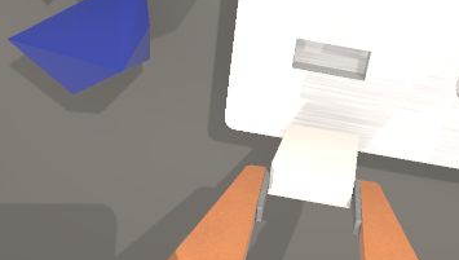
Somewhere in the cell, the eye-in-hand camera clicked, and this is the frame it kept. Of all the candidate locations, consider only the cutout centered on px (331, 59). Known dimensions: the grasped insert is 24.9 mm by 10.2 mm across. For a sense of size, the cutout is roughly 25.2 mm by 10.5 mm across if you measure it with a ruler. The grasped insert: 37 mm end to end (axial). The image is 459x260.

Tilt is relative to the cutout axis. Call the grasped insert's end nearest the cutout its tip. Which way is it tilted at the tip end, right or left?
right

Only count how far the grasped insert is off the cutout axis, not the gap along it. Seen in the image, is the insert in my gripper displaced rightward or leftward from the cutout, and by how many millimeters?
Leftward, 1 mm

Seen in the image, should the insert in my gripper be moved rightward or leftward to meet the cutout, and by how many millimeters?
Rightward, 1 mm

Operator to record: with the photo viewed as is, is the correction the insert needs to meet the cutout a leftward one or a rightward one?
Rightward

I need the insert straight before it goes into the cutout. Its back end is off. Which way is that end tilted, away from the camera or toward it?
Toward the camera.

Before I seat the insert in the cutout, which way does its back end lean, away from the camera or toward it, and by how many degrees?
Toward the camera, by 3.2 degrees.

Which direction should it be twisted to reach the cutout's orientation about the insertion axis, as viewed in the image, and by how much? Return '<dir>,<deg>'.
clockwise,2.2

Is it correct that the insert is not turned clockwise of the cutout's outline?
Yes

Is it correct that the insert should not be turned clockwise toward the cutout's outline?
No

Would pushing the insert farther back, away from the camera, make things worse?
Yes
